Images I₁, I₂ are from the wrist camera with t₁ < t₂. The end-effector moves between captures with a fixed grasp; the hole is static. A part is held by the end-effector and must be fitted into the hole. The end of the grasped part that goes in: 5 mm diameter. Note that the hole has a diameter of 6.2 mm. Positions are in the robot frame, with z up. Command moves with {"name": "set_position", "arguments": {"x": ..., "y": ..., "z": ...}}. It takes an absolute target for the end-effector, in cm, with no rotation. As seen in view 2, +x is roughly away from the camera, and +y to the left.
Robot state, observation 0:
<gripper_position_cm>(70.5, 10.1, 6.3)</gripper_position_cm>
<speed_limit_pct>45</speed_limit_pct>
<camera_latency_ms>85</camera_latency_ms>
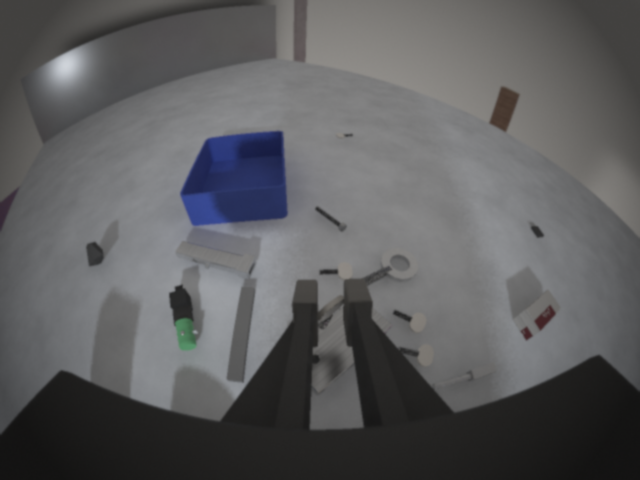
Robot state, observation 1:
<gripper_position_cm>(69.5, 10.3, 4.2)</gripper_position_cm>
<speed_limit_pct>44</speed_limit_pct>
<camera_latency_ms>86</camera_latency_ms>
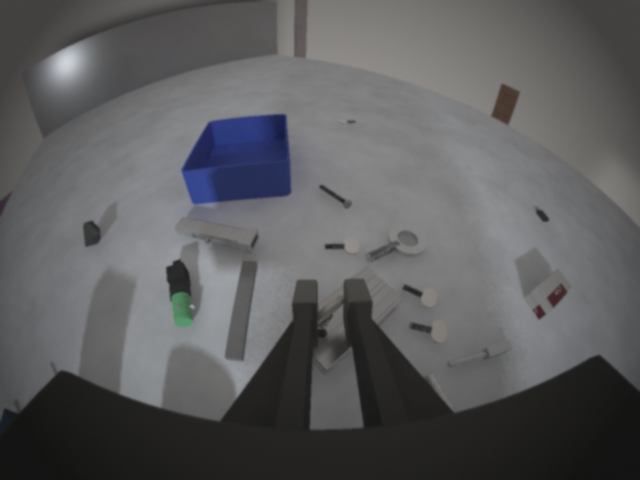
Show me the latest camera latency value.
86 ms

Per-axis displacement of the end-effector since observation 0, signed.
(-1.0, 0.2, -2.1)

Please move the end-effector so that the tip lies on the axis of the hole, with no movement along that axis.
{"name": "set_position", "arguments": {"x": 69.4, "y": 10.3, "z": 4.2}}

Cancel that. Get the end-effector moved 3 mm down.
{"name": "set_position", "arguments": {"x": 69.5, "y": 10.3, "z": 3.9}}
